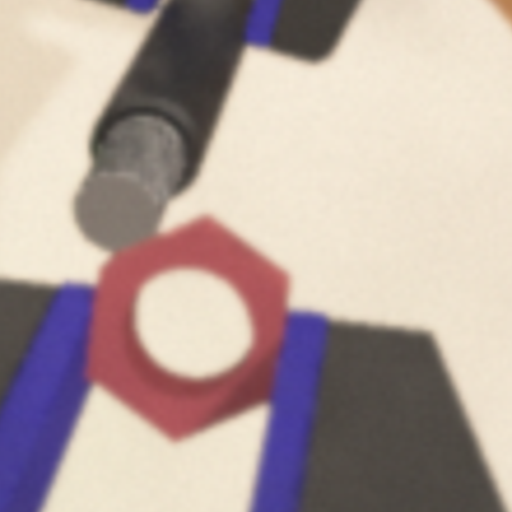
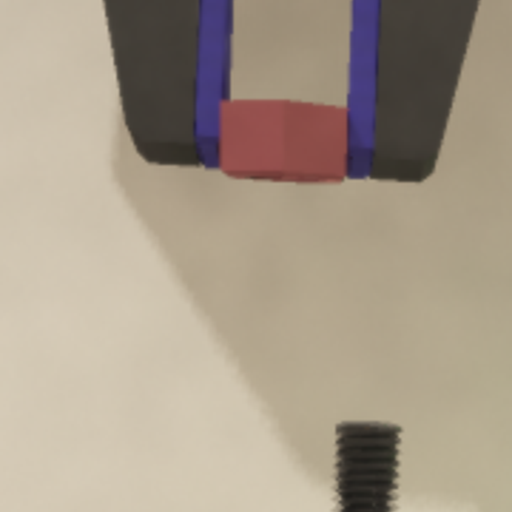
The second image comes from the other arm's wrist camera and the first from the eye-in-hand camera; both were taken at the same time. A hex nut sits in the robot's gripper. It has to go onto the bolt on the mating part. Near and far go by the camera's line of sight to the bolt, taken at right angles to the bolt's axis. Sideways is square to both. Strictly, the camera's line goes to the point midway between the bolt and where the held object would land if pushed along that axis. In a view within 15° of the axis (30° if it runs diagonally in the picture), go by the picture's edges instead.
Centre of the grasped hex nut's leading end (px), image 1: (196, 315)
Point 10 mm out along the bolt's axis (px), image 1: (83, 283)
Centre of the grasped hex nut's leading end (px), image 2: (284, 179)

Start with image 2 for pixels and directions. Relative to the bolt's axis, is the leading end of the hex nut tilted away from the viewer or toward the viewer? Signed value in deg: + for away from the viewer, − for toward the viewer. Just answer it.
17.2
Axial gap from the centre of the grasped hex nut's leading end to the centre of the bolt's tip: 1.86 cm
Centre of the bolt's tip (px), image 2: (368, 425)
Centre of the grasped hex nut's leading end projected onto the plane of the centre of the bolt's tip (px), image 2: (274, 414)
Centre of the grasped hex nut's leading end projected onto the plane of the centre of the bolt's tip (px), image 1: (240, 179)
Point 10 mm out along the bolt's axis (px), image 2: (374, 305)

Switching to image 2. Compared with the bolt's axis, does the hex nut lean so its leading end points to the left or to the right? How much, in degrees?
Right, 1.0°
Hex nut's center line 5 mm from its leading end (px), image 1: (186, 333)

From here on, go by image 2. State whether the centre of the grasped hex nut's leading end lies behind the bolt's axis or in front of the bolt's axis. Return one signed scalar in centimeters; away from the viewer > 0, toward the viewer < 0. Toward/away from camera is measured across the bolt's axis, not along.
-0.35

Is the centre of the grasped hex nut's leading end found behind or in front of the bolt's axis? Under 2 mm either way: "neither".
In front
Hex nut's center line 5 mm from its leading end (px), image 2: (285, 109)
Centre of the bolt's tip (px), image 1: (116, 214)

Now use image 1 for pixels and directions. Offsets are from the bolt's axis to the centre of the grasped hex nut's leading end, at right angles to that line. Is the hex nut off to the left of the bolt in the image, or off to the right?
It's off to the right.

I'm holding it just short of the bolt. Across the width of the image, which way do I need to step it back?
To the left.
